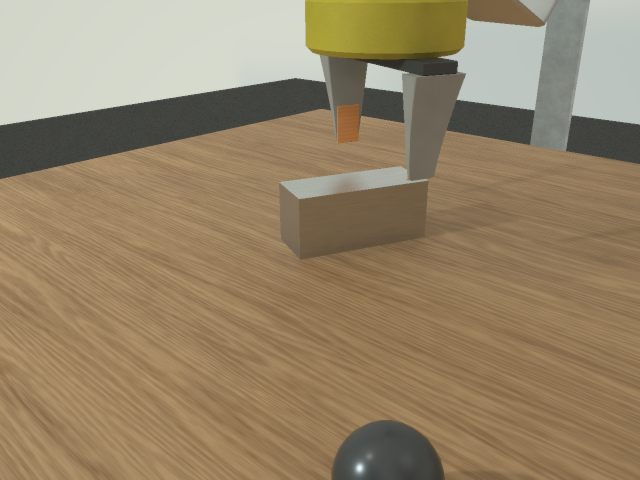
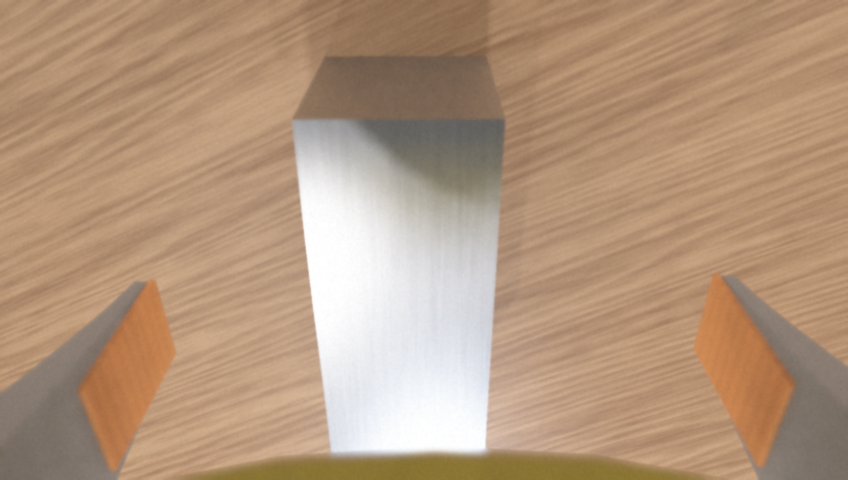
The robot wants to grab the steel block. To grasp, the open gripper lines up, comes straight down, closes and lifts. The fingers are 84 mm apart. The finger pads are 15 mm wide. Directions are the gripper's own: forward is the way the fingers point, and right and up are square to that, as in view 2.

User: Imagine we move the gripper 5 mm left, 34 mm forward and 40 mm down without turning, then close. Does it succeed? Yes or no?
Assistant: Yes

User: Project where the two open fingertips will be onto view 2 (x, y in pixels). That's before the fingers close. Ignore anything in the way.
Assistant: [234, 360] and [589, 357]

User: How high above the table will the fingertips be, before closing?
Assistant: 16 mm

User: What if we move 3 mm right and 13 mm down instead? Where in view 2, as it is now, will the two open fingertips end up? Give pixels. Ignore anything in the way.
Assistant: [200, 377] and [702, 373]

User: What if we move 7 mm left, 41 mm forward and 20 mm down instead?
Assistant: [217, 278] and [584, 274]

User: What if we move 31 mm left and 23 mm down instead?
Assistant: [23, 423] and [496, 419]

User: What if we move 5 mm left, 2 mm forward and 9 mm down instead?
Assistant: [154, 351] and [657, 346]

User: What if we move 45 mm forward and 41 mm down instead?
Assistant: [266, 337] and [601, 334]
